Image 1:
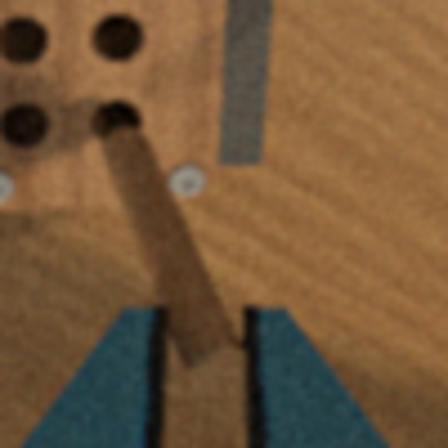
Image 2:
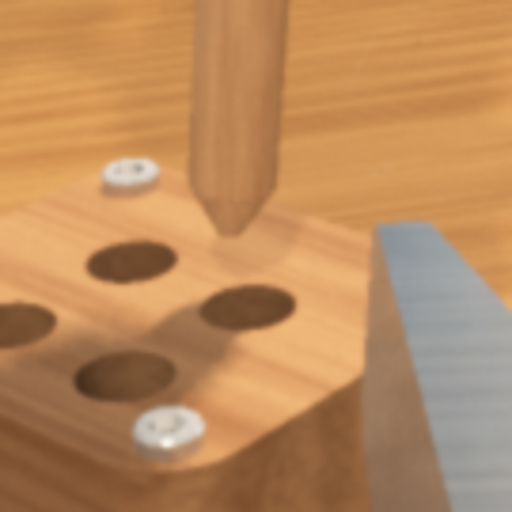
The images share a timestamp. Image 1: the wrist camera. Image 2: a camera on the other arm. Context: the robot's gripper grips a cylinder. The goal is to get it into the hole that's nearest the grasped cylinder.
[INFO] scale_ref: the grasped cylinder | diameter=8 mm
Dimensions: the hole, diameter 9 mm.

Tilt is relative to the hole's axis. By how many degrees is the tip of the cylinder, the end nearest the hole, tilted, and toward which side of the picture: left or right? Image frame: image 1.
7.3° to the left
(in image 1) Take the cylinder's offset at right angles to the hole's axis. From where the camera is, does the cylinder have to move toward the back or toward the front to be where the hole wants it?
back
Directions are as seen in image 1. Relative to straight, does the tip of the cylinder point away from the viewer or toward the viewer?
toward
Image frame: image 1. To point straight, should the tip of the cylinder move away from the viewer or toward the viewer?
away
